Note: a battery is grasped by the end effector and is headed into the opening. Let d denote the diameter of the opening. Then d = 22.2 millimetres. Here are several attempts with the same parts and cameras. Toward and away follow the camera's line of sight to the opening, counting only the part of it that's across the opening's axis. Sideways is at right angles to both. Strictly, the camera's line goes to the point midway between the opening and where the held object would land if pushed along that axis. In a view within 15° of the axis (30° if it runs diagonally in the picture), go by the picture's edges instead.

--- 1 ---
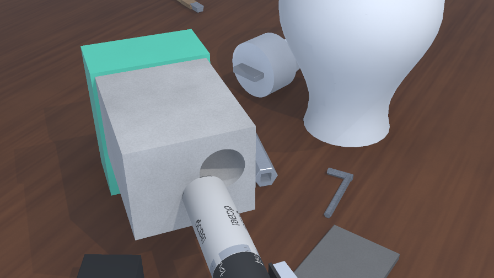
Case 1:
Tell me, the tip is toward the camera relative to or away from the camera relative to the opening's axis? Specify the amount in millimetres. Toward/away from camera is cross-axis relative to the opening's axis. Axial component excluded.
Away, 7 mm
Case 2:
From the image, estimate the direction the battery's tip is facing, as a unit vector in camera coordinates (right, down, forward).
[-0.33, -0.55, 0.77]

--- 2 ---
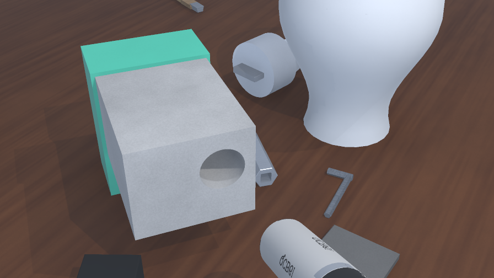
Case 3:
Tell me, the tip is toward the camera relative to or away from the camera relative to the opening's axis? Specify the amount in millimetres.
Away, 3 mm
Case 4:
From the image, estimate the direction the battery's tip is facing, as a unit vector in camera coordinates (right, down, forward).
[-0.29, -0.18, 0.94]

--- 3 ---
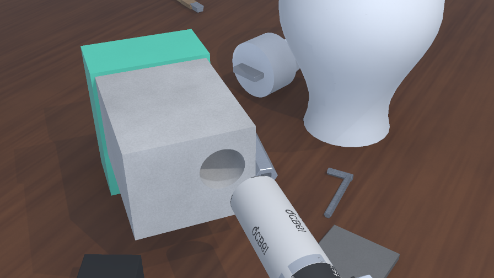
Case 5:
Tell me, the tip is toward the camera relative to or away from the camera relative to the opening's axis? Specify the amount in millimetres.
Toward, 10 mm
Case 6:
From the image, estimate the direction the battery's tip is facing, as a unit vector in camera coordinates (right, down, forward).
[-0.37, -0.54, 0.76]

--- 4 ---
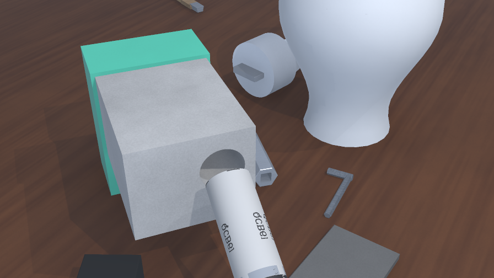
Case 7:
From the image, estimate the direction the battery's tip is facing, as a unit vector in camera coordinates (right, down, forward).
[-0.31, -0.84, 0.44]

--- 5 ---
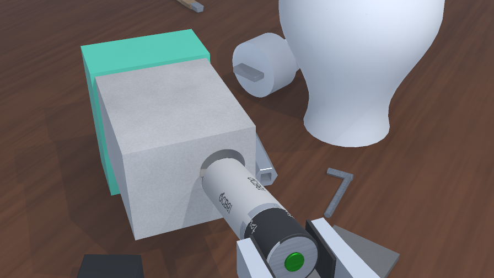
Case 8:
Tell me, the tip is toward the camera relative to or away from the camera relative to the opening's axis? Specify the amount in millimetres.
Toward, 1 mm
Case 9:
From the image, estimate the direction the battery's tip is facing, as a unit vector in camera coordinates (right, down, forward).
[-0.38, -0.35, 0.86]
